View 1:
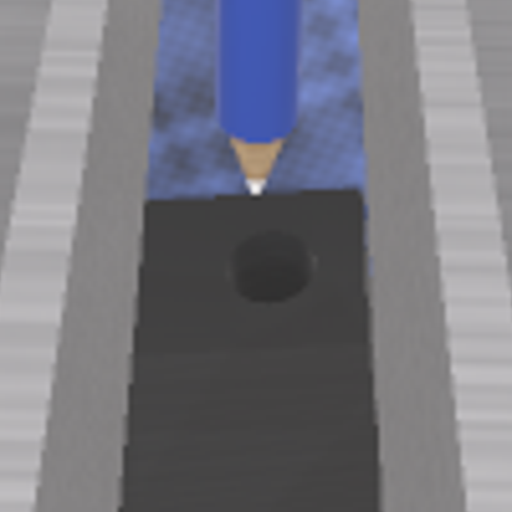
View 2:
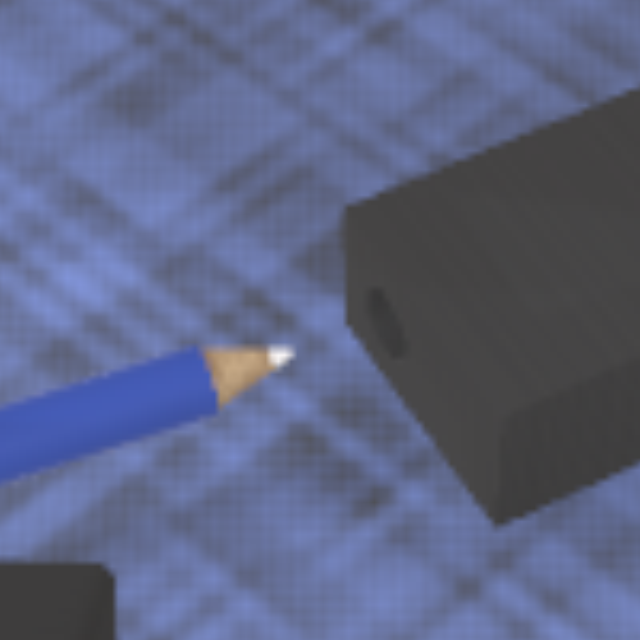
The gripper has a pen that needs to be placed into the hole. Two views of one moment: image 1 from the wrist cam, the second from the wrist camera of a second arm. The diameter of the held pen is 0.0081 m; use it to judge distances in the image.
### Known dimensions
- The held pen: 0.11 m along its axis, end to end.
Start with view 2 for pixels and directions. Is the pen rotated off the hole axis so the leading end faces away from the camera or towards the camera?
Towards
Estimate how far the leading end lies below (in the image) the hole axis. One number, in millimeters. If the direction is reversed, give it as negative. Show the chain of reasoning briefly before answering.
Leading end at (291, 353), hole at (386, 323)
Gap along the axis ≈ 12.0 mm
Pushed straight in, it lands at (387, 312)
Its miss has a component of 9.8 px up in the image
Scale that way ≈ 9.14 px/mm
Offset = 9.8 / 9.14 = 1.1 mm
Answer: -1.1
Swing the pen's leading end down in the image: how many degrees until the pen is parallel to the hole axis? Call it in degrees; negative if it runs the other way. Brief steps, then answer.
Leading end at (291, 353)
30 mm back along its center line: (28, 436)
If it were straight, that would be at (40, 459)
The difference has a component of 25.3 px up in the image
At about 9.53 px/mm, that's 25.3 / 9.53 = 2.7 mm
Its rear end leans asin(2.7 / 30) = 5° that way, so its leading end points down in the image
Answer: -5
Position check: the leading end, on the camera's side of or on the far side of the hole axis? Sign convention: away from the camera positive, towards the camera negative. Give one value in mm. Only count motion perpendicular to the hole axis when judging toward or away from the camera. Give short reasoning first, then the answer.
View 2: leading end at (291, 353), hole at (386, 323)
View 1: leading end at (256, 191), hole at (270, 266)
Let g be the gap along the axis, d the offset away from view 2's camera, and s the offset downward in view 2
s ≈ -1.1 mm
In view 2 it looks 10.7 mm out along the axis: 0.95 g + 0.32 d = 10.7
In view 1 it looks -0.6 mm across the axis (right is positive): 0.69 d - 0.72 s = -0.6
Solving: g = 11.9 mm, d = -2.0 mm
Answer: -2.0
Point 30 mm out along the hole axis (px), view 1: (243, 26)
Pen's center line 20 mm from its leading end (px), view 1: (259, 27)
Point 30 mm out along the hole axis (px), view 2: (142, 427)
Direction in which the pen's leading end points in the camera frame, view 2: [0.92, -0.32, 0.23]
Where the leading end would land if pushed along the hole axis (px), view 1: (267, 284)
